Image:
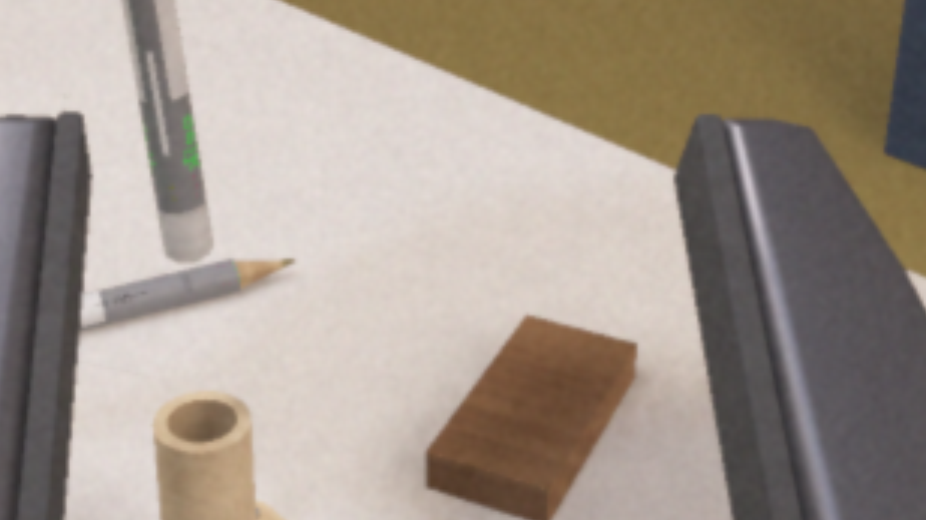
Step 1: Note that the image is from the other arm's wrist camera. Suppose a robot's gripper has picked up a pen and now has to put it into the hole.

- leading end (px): (189, 253)
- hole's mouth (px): (202, 420)
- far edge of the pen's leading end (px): (189, 244)
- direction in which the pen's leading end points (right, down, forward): [0.11, 0.93, 0.36]
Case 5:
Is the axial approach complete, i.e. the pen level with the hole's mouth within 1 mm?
no
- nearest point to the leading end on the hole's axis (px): (192, 271)
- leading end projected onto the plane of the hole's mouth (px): (199, 401)
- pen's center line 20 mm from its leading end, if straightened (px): (183, 158)
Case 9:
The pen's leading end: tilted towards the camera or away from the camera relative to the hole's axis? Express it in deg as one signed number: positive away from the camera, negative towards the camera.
-4
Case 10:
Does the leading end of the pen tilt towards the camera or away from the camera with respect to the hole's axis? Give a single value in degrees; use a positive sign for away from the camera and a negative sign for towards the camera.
-4
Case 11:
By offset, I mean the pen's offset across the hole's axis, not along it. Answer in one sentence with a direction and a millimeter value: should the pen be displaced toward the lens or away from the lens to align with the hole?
It should be displaced 6.1 mm toward the lens.
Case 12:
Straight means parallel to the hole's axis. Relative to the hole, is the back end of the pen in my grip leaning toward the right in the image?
No
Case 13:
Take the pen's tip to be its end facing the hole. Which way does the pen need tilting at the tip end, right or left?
Left
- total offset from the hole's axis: 6.1 mm
